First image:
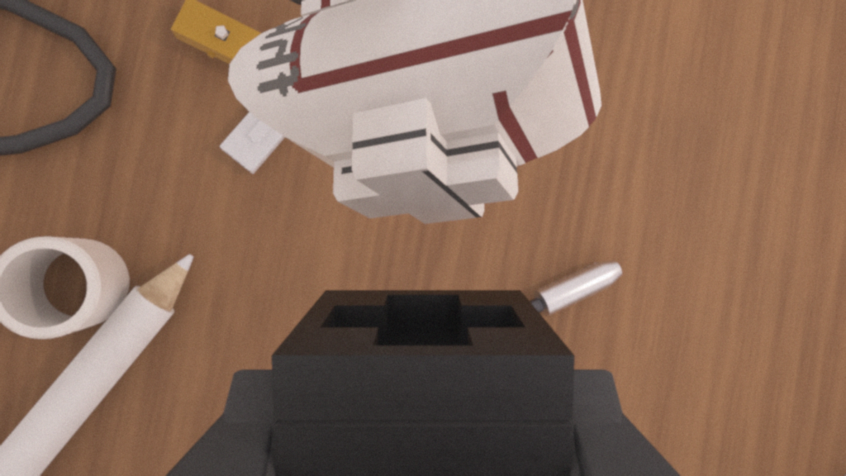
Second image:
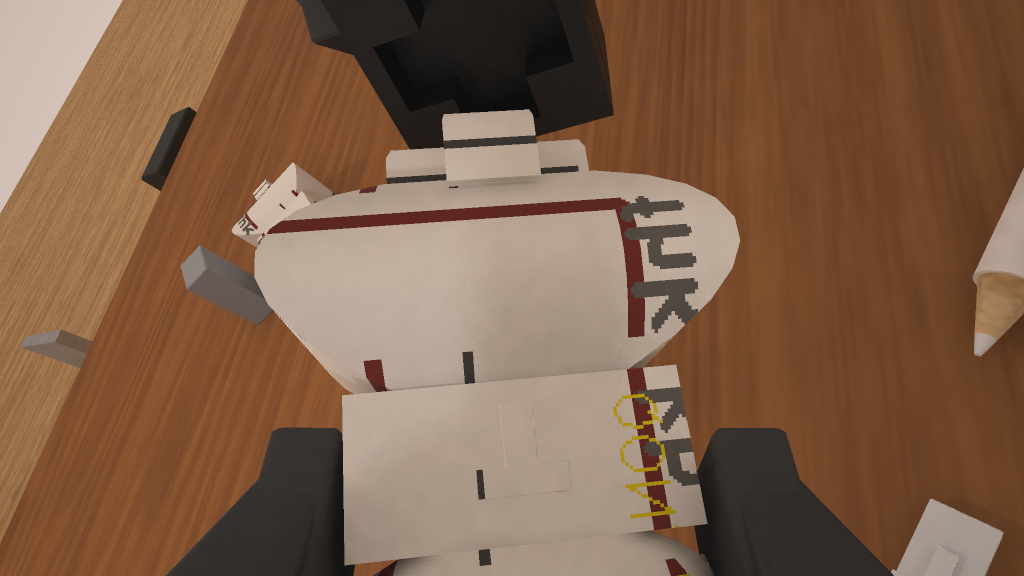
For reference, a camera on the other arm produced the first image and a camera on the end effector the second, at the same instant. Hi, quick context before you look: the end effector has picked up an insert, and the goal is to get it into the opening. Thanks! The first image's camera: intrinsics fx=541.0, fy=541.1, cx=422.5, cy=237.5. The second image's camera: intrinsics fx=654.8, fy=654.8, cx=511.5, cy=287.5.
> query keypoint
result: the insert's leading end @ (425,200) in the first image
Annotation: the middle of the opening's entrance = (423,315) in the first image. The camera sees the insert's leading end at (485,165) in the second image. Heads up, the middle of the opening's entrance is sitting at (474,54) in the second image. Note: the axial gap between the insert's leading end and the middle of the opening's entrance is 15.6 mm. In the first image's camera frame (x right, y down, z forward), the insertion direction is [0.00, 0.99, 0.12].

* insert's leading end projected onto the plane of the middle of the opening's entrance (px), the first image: (425,302)
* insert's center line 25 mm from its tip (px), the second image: (503,342)
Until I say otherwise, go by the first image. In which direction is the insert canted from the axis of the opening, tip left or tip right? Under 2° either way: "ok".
ok
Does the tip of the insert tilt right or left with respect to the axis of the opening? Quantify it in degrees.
right, 1°
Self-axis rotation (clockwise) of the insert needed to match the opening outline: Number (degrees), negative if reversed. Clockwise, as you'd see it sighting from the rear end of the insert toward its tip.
-22
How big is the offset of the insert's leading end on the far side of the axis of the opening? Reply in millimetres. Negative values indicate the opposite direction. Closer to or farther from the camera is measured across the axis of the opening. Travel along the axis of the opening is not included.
7.6
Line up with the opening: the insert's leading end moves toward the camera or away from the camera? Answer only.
toward
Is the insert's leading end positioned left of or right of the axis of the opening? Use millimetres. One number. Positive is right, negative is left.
0.4
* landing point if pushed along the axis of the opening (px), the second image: (490,99)
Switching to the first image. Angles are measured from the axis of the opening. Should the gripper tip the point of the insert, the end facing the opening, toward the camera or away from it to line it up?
Away from it
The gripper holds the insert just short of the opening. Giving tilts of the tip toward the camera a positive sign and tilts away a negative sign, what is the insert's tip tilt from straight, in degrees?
+21°
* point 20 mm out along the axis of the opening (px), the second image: (463,142)
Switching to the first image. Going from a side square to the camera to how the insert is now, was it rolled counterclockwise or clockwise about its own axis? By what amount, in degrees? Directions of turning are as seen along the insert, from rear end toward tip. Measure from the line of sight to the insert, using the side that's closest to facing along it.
clockwise, 22°
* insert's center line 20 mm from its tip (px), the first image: (424,79)
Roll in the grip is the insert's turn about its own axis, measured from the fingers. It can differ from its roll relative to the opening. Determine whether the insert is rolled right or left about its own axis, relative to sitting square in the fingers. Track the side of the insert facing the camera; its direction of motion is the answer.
left
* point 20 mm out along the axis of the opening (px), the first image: (423,170)
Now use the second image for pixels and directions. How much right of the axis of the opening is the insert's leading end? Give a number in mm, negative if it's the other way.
3.1
